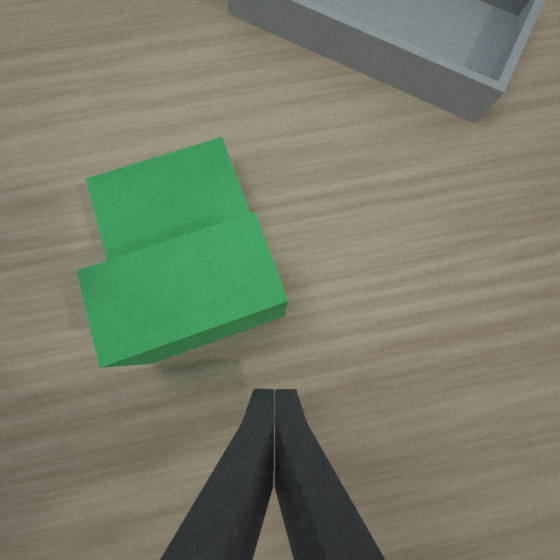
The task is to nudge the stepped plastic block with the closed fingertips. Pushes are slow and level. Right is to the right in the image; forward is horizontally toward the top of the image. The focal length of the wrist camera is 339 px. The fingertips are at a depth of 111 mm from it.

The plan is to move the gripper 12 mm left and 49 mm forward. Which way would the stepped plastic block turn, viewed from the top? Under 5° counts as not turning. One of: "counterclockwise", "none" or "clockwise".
counterclockwise

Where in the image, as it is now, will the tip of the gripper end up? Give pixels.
(242, 273)
